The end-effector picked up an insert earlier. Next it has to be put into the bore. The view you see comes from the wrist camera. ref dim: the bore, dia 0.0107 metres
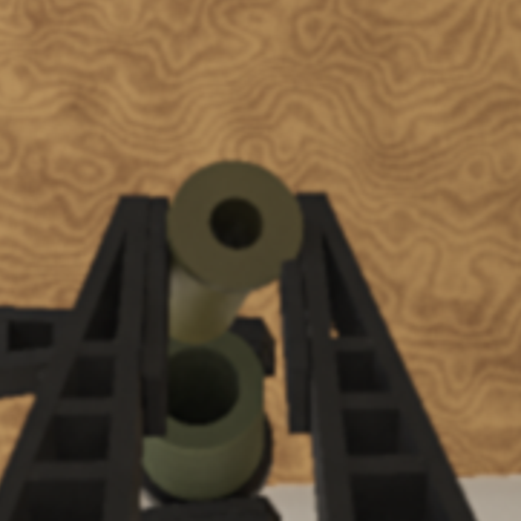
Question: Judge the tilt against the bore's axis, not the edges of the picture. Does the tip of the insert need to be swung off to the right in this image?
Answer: Yes.
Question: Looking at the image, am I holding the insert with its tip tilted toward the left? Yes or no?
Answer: Yes
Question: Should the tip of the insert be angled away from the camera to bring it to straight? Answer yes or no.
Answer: no
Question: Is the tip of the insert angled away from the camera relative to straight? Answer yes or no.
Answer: yes
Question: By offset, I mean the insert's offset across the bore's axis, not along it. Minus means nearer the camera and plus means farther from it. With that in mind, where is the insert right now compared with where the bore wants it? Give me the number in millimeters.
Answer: +8 mm
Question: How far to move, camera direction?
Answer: 8 mm toward the camera.
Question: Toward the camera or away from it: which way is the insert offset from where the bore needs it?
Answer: Away
